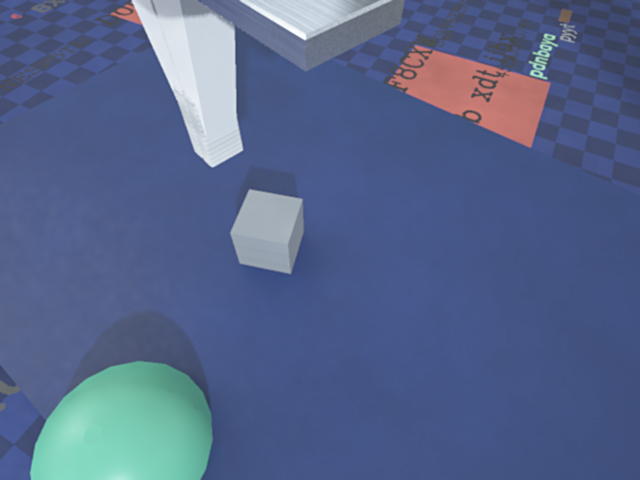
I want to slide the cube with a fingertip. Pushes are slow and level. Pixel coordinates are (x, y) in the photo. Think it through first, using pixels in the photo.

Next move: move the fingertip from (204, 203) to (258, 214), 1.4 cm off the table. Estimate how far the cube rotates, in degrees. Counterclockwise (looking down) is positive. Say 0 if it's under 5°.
Center of mass: (270, 232)
Looking along the push, its line passes 0.8 cm left of the center of mass.
Pushing on the left turns it clockwise.
Answer: -32
